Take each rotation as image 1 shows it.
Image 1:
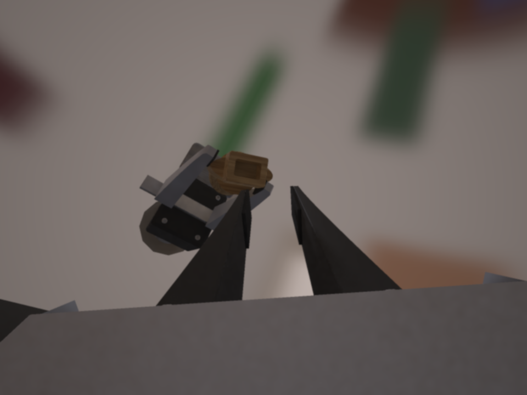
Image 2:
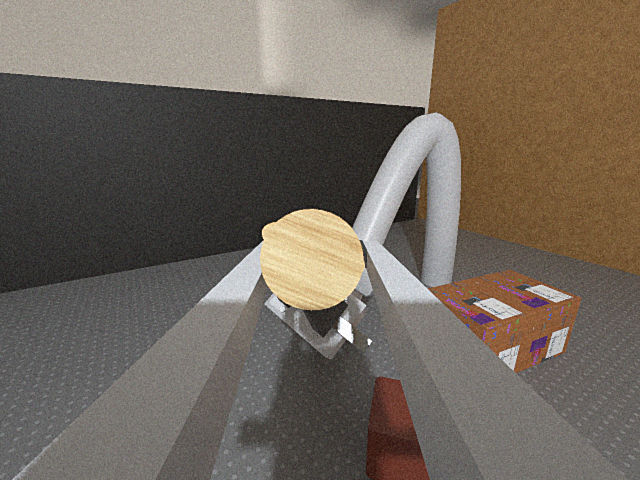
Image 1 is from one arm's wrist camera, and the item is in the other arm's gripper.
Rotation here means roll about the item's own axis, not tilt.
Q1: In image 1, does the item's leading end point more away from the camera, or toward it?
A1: toward
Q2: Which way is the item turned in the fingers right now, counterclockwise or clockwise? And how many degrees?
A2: counterclockwise, 21°
